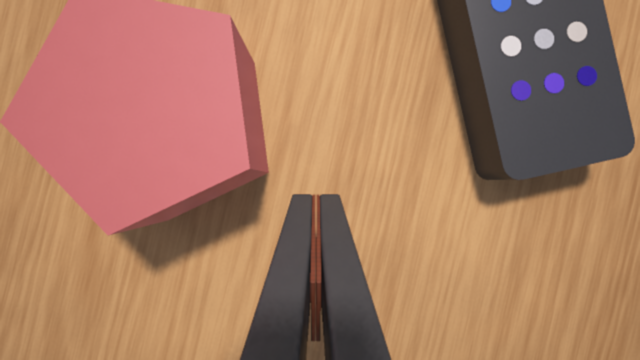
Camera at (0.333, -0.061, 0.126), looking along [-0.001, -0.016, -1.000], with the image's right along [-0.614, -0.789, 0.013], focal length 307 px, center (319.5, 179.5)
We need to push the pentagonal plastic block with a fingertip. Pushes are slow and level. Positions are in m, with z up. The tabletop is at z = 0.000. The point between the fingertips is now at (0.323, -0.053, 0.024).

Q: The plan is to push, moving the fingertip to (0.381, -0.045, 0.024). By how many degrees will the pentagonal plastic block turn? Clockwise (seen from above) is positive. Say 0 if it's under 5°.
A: -23
